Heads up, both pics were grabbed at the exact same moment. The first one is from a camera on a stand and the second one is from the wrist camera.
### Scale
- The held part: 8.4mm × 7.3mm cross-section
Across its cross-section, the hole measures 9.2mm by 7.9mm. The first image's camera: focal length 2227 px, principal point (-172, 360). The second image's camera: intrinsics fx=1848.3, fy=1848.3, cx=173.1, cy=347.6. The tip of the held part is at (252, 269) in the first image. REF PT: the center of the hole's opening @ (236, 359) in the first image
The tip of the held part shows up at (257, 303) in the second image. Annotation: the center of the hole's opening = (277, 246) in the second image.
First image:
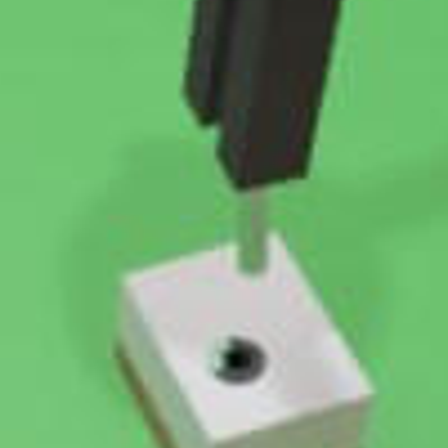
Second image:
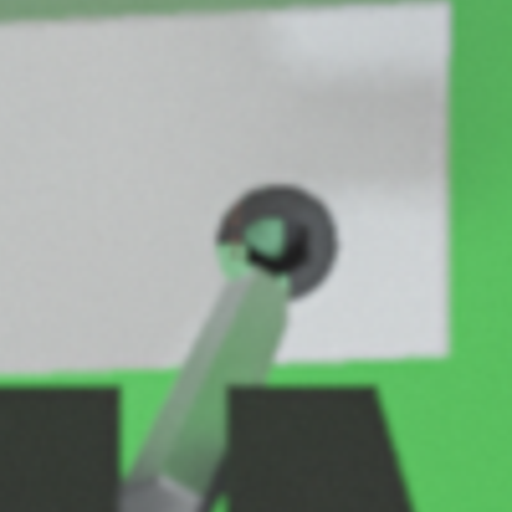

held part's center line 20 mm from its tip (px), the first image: (252, 206)
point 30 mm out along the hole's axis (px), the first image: (245, 285)
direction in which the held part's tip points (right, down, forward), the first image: [0.13, 0.76, 0.64]
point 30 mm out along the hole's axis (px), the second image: (292, 329)
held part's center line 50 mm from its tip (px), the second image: (166, 504)
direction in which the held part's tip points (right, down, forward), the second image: [0.20, -0.36, 0.91]
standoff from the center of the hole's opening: 30.9 mm
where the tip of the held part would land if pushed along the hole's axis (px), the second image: (246, 220)
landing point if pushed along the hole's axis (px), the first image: (243, 345)
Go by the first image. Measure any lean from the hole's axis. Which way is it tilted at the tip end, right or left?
right
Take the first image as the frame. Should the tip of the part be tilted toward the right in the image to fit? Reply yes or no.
no
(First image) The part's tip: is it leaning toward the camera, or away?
toward
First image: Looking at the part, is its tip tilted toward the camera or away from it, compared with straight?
toward
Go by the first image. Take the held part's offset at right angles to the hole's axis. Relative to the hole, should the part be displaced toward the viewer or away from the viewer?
Toward the viewer
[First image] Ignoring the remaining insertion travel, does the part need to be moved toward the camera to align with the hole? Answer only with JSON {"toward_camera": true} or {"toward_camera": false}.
{"toward_camera": true}
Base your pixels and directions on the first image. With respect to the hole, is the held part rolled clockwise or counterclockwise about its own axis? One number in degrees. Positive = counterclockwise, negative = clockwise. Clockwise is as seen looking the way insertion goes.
-3
